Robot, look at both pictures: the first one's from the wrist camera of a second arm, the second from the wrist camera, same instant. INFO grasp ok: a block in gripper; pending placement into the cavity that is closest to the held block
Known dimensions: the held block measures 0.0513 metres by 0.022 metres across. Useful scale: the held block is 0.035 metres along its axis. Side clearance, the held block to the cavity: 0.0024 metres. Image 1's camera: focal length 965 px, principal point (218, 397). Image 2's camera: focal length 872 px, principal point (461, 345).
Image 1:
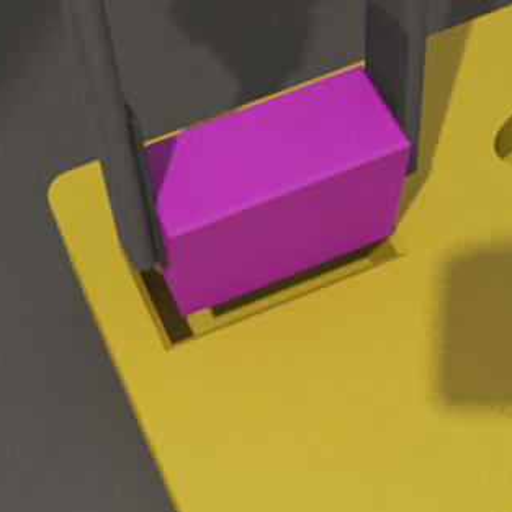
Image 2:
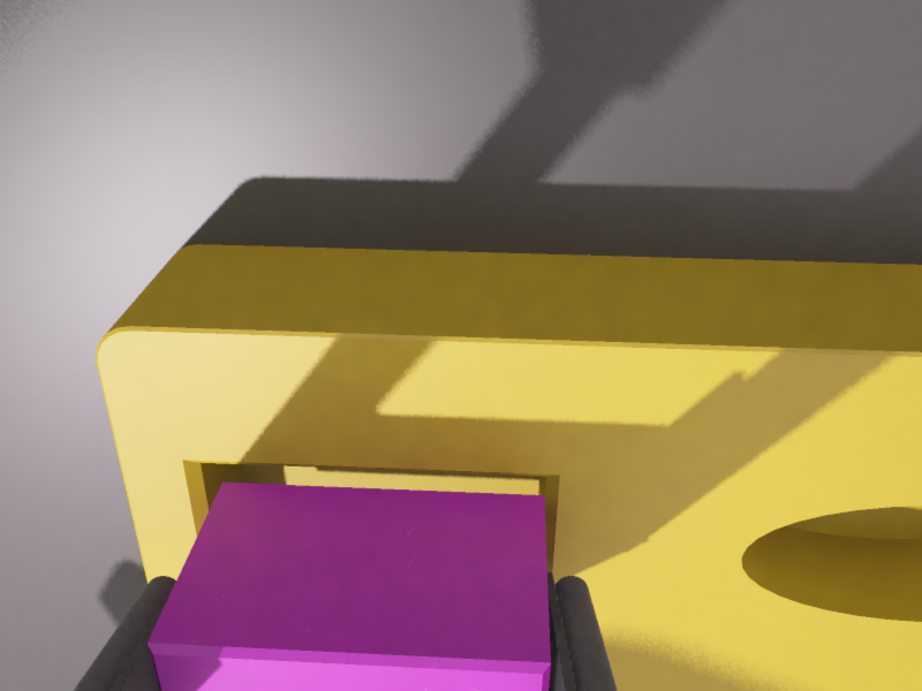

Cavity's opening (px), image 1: (262, 247)
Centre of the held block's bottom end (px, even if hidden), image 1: (268, 239)
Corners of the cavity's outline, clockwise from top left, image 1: (127, 245), (347, 160), (399, 249), (170, 340)
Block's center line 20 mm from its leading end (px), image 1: (268, 188)
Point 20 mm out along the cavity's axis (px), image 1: (261, 196)
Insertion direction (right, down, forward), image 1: [0.05, 0.39, 0.92]
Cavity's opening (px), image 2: (373, 541)
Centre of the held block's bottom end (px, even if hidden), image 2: (385, 537)
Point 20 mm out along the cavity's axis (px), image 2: (353, 634)
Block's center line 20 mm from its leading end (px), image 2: (367, 630)
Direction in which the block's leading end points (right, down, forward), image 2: [0.06, -0.49, 0.87]
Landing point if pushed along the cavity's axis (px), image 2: (385, 536)
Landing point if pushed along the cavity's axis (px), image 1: (268, 240)
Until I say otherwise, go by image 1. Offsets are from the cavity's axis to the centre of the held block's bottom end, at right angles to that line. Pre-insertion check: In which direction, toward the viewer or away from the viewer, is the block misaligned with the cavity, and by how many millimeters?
Away from the viewer, 1.9 mm
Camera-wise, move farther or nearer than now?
Nearer
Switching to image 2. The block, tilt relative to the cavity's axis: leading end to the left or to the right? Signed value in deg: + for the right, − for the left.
0
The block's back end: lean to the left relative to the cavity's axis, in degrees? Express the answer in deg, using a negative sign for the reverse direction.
0
